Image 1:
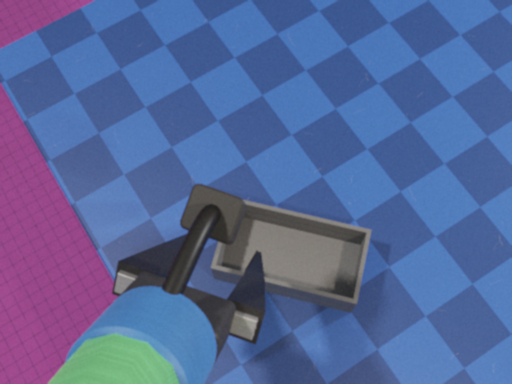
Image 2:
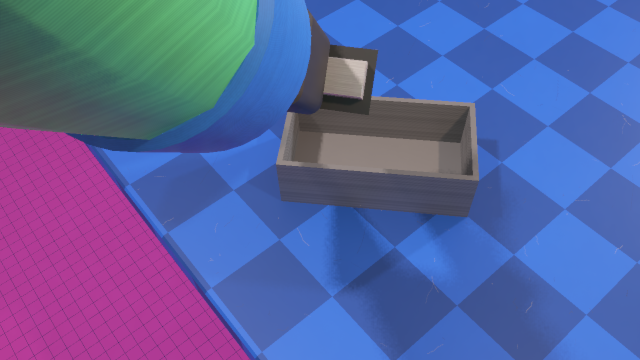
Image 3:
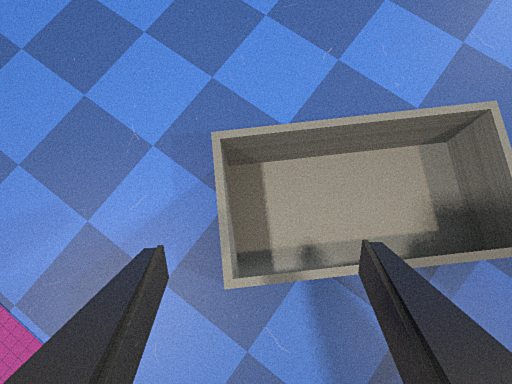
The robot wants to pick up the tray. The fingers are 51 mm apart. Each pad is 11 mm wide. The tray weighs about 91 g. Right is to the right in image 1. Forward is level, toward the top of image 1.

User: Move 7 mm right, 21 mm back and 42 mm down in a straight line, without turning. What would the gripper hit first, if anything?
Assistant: Nothing
